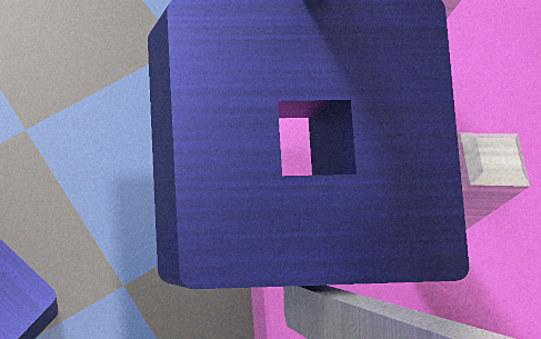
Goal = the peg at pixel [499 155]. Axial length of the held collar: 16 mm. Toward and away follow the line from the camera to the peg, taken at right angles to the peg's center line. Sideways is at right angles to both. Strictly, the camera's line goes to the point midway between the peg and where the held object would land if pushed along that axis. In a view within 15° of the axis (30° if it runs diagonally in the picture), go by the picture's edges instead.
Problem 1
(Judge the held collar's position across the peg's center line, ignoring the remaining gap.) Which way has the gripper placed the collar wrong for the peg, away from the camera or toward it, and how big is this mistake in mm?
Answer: Toward the camera, 30.8 mm.
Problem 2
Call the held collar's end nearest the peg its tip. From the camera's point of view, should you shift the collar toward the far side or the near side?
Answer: The far side
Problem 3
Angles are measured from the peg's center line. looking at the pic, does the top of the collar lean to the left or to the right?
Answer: right
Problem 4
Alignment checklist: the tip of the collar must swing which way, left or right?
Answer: right
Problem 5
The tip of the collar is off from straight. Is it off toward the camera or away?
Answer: away
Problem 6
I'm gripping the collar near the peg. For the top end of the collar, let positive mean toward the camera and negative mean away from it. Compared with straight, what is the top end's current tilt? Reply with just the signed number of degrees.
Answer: 8.0
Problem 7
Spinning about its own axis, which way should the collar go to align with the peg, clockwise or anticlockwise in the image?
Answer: It should go clockwise.
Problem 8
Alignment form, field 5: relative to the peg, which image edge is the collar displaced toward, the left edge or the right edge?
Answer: Left edge
